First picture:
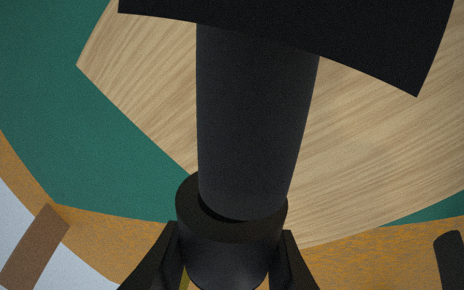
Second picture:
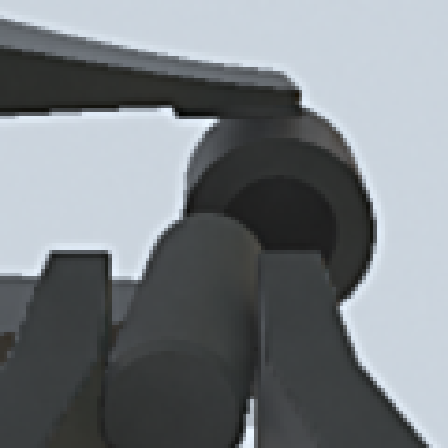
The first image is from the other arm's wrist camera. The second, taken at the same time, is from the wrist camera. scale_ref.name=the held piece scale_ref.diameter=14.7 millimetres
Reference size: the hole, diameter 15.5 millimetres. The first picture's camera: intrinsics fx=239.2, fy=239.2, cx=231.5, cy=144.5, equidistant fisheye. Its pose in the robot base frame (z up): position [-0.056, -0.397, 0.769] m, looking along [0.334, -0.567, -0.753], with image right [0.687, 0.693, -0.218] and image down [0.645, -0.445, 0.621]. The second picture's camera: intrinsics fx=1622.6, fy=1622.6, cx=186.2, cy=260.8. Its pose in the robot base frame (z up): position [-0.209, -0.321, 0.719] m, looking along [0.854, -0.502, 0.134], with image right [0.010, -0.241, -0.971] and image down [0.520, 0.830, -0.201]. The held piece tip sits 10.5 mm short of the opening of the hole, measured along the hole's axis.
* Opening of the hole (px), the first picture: [232, 197]
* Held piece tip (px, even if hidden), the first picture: [242, 189]
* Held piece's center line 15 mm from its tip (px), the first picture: [252, 107]
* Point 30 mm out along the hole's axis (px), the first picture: [242, 59]
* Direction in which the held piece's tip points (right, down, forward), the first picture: [-0.06, 0.83, 0.56]
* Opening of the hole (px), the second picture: [278, 234]
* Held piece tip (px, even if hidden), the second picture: [207, 268]
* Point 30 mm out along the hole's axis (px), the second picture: [287, 301]
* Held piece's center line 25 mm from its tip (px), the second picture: [191, 330]
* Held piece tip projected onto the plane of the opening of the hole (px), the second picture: [208, 246]
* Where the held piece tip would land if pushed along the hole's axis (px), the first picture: [238, 229]
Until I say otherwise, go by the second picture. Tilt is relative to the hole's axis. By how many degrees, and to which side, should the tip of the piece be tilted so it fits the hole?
3° to the left
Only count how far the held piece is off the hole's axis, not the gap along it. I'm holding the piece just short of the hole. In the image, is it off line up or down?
down
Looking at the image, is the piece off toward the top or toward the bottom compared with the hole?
It's off toward the bottom of the image.
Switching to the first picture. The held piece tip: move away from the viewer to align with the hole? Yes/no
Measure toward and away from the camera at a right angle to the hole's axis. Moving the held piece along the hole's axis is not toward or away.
Yes
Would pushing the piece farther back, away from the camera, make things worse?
No
